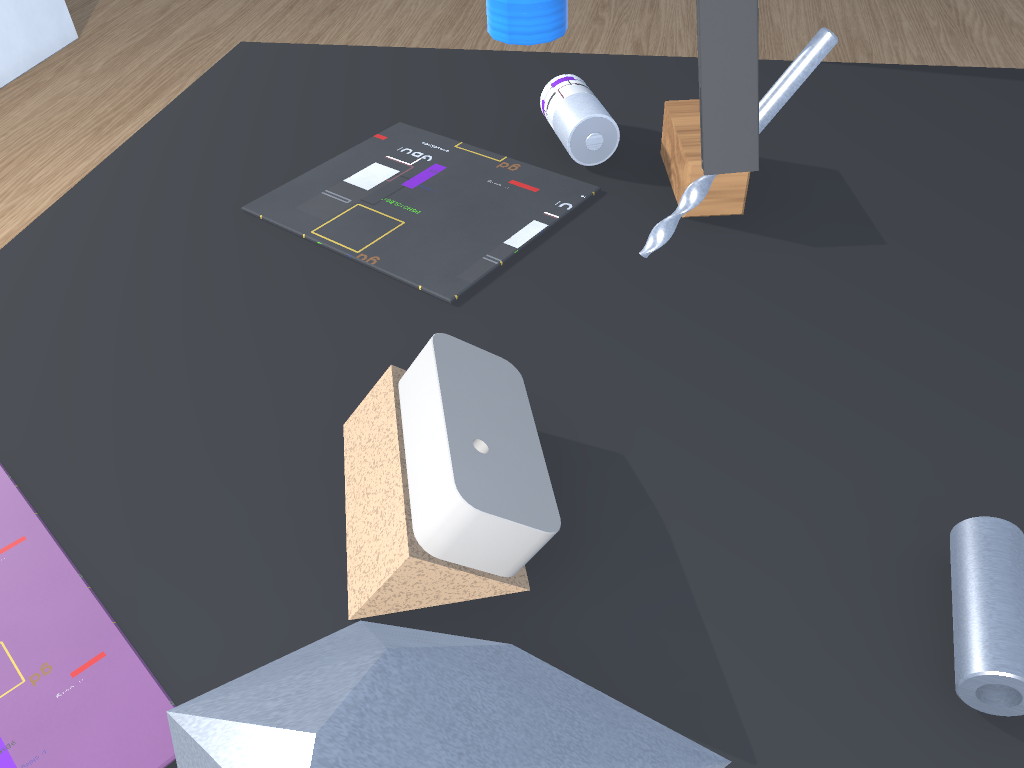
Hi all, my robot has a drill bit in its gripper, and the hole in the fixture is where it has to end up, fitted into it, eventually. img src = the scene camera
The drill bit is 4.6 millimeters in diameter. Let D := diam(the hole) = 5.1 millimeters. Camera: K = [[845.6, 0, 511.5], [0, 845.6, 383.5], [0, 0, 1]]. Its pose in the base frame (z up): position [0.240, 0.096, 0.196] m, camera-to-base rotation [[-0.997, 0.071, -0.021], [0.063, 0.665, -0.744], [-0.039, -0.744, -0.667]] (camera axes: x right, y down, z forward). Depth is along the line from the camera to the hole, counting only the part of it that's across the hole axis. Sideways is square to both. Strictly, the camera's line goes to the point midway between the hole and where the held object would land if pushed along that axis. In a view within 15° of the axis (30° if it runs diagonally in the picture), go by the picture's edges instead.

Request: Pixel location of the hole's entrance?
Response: (480, 446)

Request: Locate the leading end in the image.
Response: (643, 255)

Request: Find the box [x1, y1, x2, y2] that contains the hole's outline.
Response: [472, 438, 488, 453]

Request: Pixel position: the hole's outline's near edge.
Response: (477, 450)

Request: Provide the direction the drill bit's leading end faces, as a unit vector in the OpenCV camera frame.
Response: [-0.59, 0.71, 0.37]

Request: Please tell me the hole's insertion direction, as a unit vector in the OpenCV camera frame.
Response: [-0.56, 0.68, 0.47]

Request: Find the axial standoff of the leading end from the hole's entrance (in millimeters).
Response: 68.1

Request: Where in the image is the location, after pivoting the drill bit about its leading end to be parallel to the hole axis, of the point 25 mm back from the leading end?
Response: (715, 170)

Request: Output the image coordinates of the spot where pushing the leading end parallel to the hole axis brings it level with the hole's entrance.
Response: (484, 441)

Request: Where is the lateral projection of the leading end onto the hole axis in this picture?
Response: (641, 257)

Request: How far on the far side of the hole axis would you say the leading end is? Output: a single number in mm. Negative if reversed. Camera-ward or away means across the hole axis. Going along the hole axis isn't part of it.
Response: 2.8

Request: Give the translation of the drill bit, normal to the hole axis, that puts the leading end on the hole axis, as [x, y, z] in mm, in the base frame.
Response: [1.0, 2.4, 0.9]

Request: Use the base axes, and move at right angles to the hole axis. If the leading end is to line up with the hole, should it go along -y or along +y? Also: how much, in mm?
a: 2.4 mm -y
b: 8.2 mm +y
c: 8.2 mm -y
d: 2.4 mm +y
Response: d

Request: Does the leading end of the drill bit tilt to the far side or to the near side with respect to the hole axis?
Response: near side

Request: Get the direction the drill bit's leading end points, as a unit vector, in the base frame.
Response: [0.64, 0.16, -0.75]

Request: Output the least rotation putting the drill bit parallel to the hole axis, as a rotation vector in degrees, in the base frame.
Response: [-5, 3, -3]
